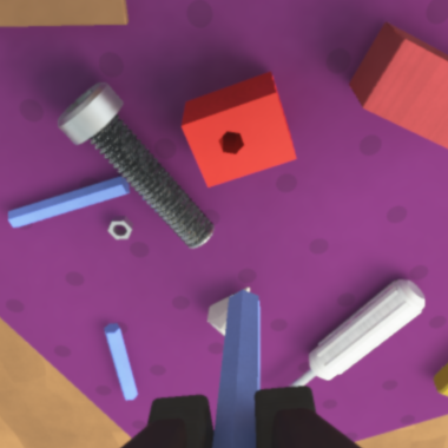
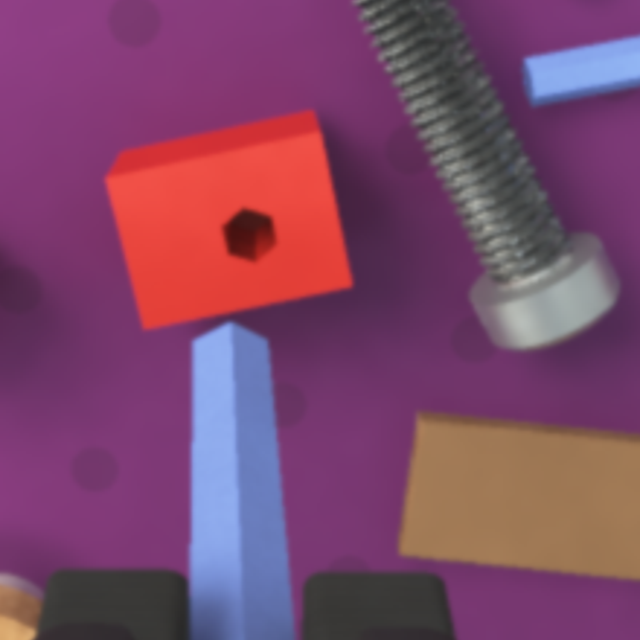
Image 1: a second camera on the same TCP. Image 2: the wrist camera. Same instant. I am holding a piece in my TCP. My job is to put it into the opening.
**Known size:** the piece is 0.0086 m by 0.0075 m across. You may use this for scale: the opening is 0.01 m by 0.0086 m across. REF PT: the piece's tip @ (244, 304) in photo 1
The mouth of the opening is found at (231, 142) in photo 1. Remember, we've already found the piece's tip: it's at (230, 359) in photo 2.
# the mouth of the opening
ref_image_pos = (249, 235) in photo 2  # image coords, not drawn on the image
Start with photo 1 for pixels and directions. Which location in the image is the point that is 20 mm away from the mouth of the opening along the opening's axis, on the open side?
(231, 167)

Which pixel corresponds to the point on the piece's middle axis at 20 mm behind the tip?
(241, 352)

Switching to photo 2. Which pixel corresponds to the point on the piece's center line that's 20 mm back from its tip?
(235, 474)

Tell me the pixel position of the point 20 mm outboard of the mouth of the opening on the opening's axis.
(249, 267)

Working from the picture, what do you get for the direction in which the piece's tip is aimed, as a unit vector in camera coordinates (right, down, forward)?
[-0.03, -0.43, 0.90]

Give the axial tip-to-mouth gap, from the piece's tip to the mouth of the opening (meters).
0.0821

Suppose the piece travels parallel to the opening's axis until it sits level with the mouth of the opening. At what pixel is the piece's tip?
(239, 192)

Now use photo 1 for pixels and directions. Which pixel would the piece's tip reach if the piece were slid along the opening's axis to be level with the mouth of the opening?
(238, 160)

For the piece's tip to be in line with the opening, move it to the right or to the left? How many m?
0.0024 m left

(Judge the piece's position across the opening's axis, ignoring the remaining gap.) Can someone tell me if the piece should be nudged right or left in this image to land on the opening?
It should be nudged left.

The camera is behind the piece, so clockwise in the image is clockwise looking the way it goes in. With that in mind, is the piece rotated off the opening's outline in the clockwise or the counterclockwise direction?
It's rotated off in the clockwise direction.

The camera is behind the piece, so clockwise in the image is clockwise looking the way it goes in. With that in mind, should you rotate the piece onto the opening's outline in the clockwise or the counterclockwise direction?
Rotate it in the counterclockwise direction.

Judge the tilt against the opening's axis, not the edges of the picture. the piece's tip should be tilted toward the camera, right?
yes

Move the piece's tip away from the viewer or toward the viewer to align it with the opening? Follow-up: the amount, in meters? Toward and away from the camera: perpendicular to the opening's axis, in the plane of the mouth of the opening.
0.0071 m toward

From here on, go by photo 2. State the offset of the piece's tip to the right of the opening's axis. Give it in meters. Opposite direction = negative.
-0.0018

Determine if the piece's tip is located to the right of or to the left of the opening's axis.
left
